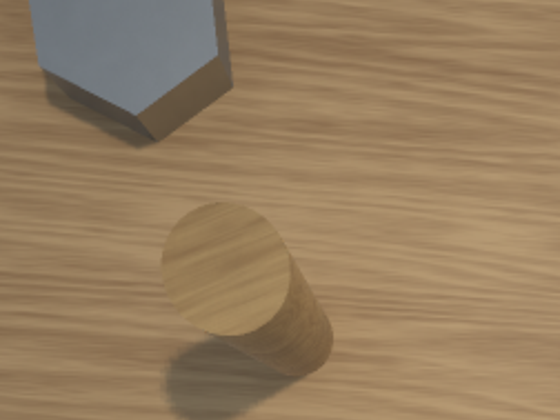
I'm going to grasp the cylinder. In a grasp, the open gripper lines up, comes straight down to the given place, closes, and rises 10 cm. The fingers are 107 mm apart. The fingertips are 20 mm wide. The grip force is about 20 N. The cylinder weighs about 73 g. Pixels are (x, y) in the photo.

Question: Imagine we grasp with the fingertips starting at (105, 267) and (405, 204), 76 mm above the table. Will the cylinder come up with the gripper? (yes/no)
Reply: no
